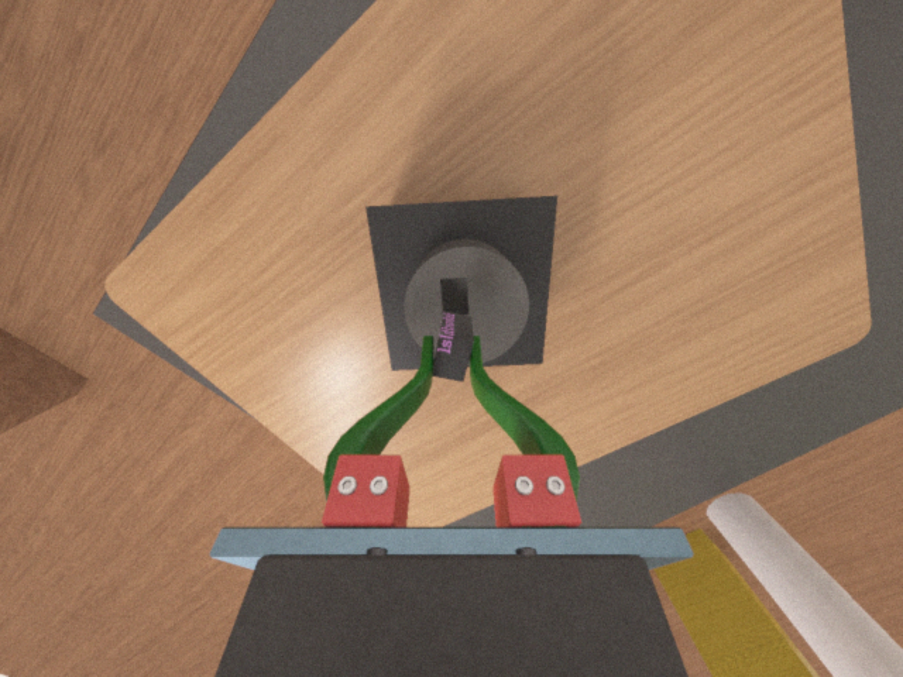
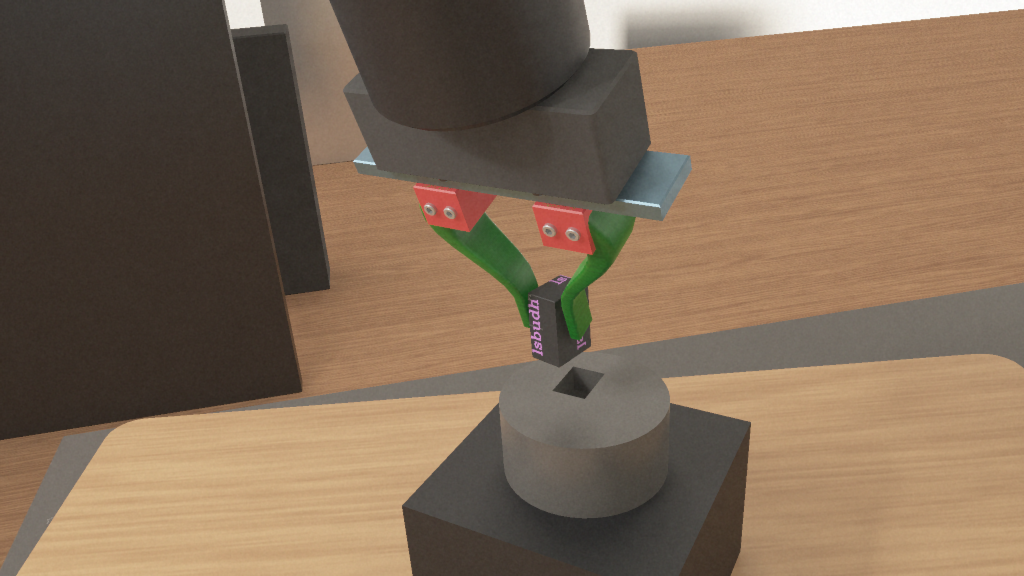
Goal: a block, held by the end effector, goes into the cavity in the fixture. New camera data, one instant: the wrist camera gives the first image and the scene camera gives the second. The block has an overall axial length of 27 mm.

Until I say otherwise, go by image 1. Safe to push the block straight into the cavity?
Not yet. Twist the block 14 deg counterclockwise, as seen from its tail end. Move the block 1 mm right and 11 mm to the near side. Then push it straight in.
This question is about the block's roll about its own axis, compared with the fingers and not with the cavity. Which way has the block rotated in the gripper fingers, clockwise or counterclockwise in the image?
Clockwise
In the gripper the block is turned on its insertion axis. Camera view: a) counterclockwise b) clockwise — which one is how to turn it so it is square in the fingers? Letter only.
a
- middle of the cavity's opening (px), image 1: (455, 297)
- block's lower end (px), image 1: (453, 331)
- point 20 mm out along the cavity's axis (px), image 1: (455, 309)
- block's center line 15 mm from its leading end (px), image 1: (452, 345)
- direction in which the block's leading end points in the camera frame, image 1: [0.03, -0.42, 0.91]
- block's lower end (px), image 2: (562, 352)
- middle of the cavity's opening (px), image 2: (578, 382)
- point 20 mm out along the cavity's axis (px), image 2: (577, 338)
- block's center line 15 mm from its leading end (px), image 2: (559, 317)
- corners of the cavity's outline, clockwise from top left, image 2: (573, 366), (604, 373), (584, 399), (552, 390)
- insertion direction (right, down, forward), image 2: [0.06, 0.89, 0.44]
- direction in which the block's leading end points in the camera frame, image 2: [0.09, 0.90, 0.43]
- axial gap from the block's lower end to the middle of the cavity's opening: 20 mm
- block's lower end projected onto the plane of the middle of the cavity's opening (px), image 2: (563, 395)
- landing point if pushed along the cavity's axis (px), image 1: (453, 317)
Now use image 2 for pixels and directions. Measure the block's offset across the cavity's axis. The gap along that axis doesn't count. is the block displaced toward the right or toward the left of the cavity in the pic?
toward the left
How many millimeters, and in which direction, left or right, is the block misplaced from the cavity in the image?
6 mm, left
